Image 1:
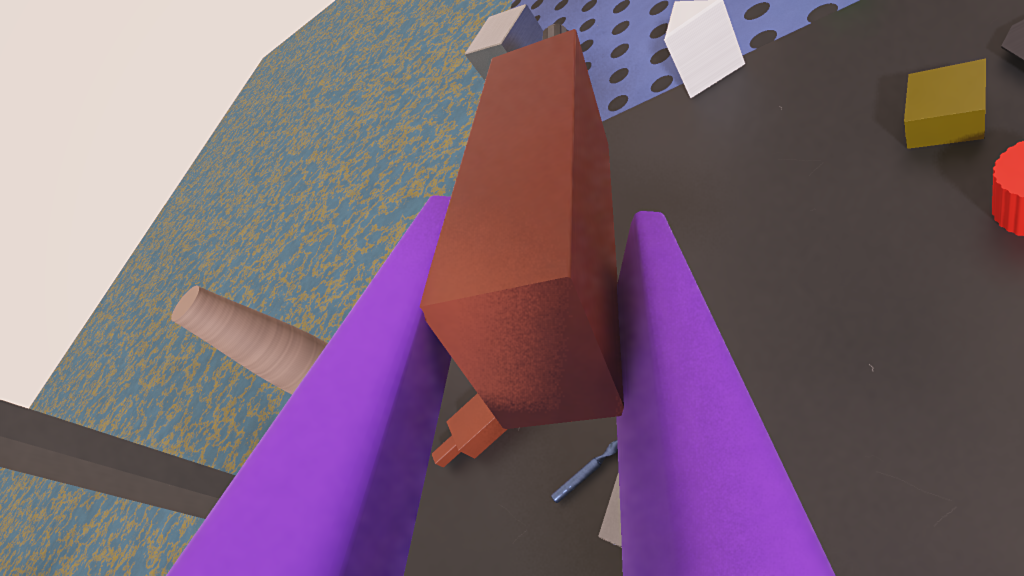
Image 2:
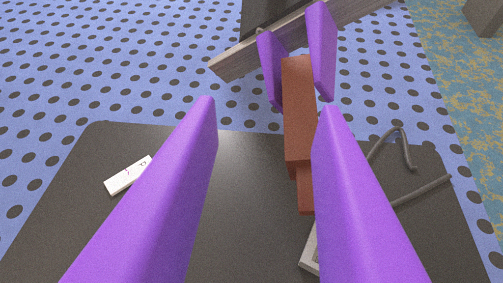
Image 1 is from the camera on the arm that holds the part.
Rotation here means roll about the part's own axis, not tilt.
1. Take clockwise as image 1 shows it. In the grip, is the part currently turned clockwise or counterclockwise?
counterclockwise

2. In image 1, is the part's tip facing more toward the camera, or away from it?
away

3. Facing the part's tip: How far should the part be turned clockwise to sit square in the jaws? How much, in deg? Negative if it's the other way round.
-22

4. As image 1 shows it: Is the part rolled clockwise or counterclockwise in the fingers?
counterclockwise

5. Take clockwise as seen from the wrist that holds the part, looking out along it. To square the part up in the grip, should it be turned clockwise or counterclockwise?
clockwise
